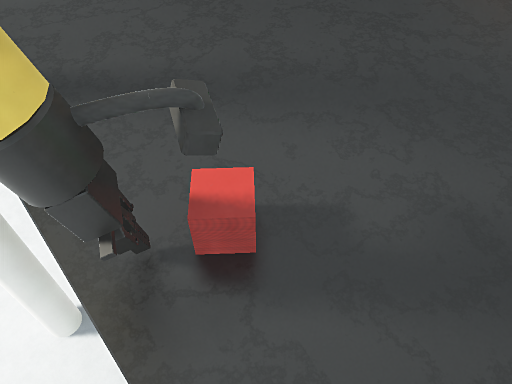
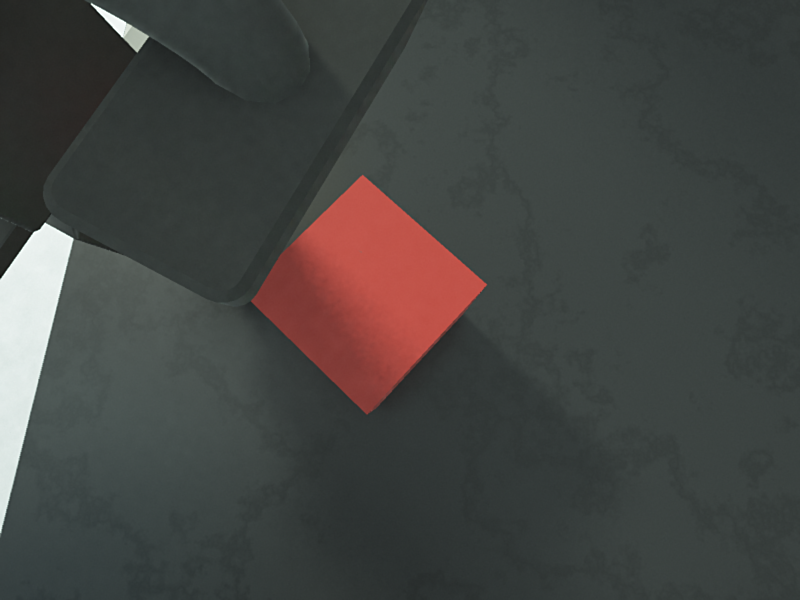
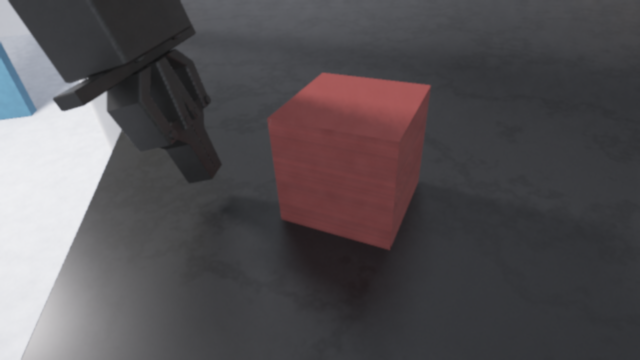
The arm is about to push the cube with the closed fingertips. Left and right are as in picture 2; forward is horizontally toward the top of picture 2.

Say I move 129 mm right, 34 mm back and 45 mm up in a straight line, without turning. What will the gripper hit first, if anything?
The cube
